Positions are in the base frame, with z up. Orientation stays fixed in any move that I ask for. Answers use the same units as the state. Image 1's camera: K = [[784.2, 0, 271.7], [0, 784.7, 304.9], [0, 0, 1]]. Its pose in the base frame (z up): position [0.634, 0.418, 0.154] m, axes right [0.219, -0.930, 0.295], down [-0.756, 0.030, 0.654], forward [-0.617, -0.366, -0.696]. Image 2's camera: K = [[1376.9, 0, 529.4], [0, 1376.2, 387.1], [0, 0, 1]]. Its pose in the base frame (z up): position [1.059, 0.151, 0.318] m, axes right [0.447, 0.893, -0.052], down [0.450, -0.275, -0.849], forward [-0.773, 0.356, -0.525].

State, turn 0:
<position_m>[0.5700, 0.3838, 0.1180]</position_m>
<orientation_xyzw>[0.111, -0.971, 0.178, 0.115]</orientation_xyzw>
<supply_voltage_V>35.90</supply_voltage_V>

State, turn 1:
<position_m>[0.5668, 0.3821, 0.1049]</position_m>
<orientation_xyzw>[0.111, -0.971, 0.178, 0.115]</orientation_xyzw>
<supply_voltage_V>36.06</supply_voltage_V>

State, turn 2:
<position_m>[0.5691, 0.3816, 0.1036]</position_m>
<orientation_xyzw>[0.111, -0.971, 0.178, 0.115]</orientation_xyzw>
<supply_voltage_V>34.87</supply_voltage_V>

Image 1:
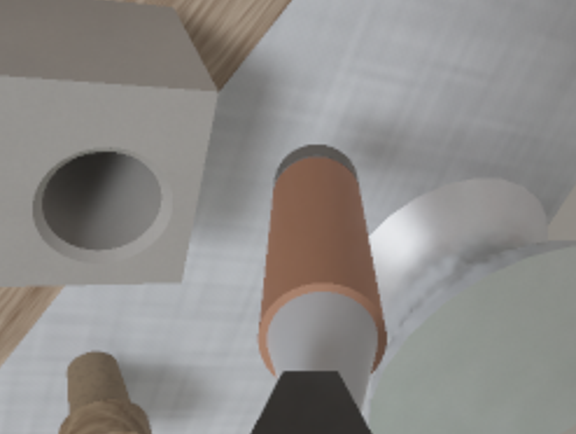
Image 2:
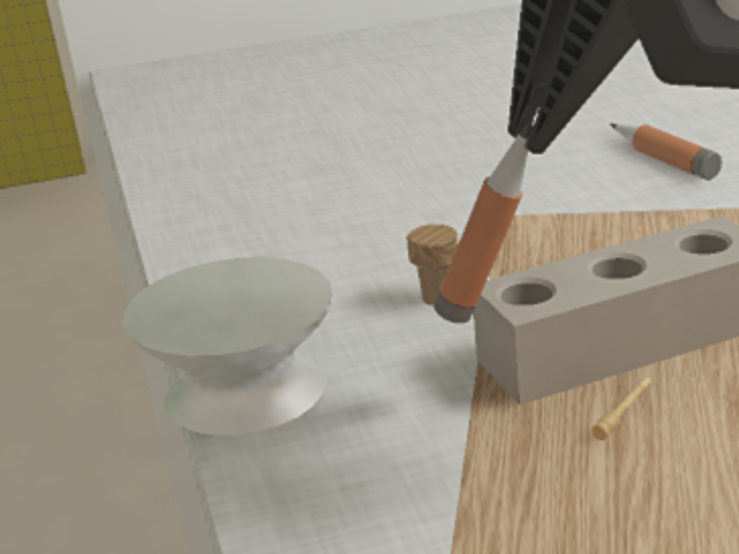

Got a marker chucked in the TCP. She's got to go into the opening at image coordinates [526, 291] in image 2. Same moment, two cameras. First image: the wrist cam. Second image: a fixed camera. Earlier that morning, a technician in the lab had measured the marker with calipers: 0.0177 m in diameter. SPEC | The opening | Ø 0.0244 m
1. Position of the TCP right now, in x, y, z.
[0.5691, 0.3816, 0.1036]
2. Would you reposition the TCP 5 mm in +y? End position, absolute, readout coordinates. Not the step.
[0.5691, 0.3866, 0.1036]
